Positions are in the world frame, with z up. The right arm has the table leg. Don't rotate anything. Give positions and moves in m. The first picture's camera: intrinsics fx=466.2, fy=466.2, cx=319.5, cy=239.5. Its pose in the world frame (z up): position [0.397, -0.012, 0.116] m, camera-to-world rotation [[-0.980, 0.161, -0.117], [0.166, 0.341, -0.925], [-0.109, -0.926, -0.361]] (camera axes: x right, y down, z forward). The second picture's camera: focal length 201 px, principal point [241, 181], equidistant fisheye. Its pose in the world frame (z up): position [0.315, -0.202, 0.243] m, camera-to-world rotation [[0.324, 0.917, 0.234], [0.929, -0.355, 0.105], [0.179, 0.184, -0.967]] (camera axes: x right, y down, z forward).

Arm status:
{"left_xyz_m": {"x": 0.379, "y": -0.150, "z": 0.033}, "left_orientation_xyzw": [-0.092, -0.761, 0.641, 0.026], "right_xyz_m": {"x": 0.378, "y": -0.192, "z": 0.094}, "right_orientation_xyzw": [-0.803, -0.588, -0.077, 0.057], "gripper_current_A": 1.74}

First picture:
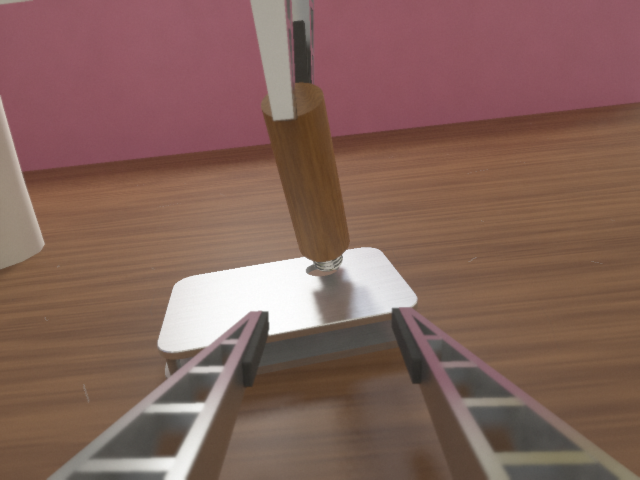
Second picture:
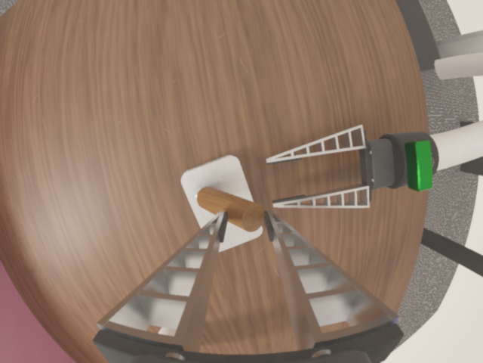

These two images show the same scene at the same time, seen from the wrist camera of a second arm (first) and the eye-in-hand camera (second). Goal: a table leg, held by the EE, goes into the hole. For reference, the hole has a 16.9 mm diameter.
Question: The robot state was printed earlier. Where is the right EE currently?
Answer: {"x": 0.378, "y": -0.192, "z": 0.094}

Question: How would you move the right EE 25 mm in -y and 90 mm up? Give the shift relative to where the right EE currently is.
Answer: {"x": 0.000, "y": -0.025, "z": 0.090}

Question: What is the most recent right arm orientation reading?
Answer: [-0.803, -0.588, -0.077, 0.057]

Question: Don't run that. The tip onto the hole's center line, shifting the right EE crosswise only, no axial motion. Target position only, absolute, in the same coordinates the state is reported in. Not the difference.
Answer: {"x": 0.382, "y": -0.190, "z": 0.094}
